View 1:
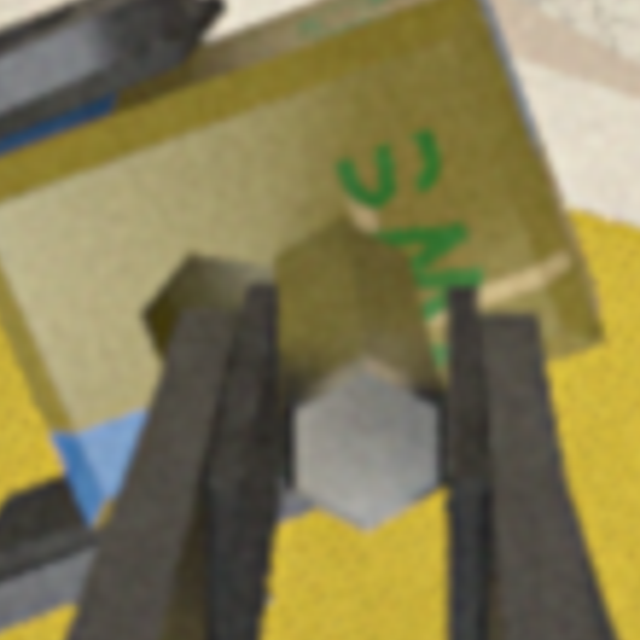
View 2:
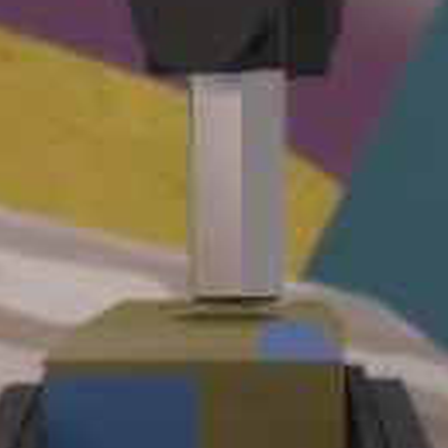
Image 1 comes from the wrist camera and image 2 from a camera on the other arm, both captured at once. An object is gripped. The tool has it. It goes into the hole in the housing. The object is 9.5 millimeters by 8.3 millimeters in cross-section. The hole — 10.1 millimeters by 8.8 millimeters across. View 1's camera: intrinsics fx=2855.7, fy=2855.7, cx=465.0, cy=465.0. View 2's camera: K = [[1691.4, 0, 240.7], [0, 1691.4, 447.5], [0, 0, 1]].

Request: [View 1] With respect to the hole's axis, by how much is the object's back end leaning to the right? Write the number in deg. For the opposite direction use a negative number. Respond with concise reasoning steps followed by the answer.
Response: Tip at (340, 291)
30 mm back along its center line: (365, 442)
If it were straight, that would be at (325, 459)
The difference has a component of 36.9 px to the right
At about 19.46 px/mm, that's 36.9 / 19.46 = 1.9 mm
Its back end leans asin(1.9 / 30) = 4° that way, so its tip points to the left
Answer: 4
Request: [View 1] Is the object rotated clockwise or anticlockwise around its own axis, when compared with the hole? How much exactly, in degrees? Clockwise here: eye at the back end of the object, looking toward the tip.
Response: Clockwise, 21 degrees
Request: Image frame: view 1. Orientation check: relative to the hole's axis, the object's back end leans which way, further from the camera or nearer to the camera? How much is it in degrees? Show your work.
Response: Tip at (340, 291)
30 mm back along its center line: (365, 442)
If it were straight, that would be at (325, 459)
The difference has a component of 22.5 px nearer to the camera
At about 18.28 px/mm, that's 22.5 / 18.28 = 1.2 mm
Its back end leans asin(1.2 / 30) = 2° that way, so its tip points further from the camera
Answer: Nearer, 2 degrees
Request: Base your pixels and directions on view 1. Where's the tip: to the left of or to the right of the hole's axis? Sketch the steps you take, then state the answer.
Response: Tip at (340, 291), hole at (219, 326)
Gap along the axis ≈ 0.7 mm
Pushed straight in, it lands at (340, 287)
Its miss has a component of 113.9 px to the right
Scale that way ≈ 16.26 px/mm
Offset = 113.9 / 16.26 = 7.0 mm
Answer: Right
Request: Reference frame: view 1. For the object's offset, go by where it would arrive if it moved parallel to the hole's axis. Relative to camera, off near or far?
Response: Near
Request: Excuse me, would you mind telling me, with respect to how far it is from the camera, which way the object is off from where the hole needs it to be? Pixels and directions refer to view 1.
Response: Too near the camera
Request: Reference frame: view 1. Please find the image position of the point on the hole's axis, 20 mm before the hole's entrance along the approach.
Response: (195, 435)
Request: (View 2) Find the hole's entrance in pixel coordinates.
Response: (227, 317)
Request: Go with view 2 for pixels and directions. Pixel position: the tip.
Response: (236, 302)
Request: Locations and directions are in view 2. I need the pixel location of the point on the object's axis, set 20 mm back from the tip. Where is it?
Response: (235, 82)
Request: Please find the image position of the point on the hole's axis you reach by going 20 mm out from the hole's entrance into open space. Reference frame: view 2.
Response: (226, 84)
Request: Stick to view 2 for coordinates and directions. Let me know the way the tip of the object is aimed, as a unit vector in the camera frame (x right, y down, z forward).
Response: [0.00, 1.00, 0.09]
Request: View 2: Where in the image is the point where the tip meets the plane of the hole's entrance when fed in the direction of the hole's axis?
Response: (236, 310)
